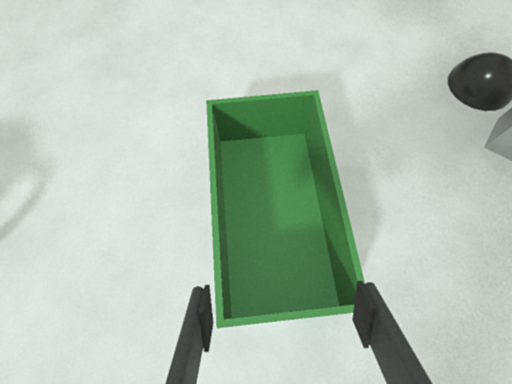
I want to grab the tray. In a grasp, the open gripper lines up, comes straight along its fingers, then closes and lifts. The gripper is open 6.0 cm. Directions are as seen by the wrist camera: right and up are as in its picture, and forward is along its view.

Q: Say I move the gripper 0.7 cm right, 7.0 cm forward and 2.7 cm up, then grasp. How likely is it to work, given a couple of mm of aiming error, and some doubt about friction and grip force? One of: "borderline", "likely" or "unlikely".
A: unlikely

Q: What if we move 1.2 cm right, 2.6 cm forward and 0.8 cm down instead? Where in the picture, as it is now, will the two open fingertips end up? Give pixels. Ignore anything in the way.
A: (243, 299) and (361, 297)

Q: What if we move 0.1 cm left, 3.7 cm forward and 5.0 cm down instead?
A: (220, 368) and (329, 366)
